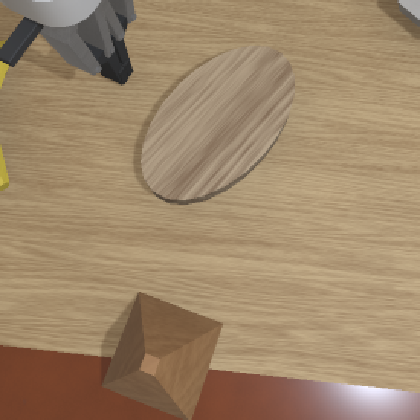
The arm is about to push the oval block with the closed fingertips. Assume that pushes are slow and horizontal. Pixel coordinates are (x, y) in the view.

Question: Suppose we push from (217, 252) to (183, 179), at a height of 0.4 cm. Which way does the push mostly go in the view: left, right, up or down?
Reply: up

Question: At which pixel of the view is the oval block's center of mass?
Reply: (220, 122)

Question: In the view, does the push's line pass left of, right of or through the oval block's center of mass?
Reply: Left of it

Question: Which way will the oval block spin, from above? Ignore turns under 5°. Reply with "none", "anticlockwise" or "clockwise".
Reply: clockwise
